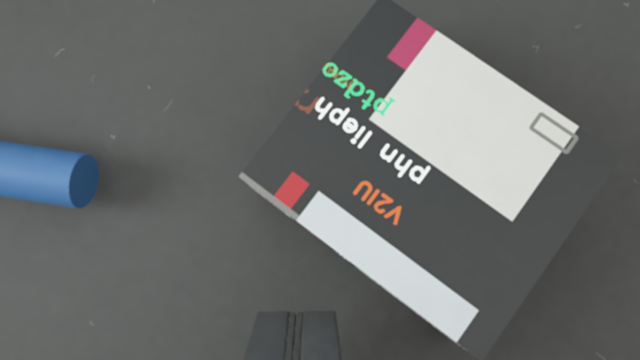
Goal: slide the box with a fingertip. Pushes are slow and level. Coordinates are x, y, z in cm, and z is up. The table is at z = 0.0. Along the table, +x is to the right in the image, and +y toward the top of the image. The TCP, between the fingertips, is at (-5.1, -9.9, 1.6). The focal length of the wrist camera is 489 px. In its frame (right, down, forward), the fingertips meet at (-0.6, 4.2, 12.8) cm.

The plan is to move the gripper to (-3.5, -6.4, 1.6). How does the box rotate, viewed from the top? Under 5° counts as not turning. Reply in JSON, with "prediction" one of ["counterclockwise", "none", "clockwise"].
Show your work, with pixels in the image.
The push goes from (298, 340) to (360, 206).
In the image, it goes mostly up.
The center of mass is at (419, 175).
The push's line passes left of the center of mass.
Pushing up, left of the center of mass, turns it clockwise.
Answer: {"prediction": "clockwise"}
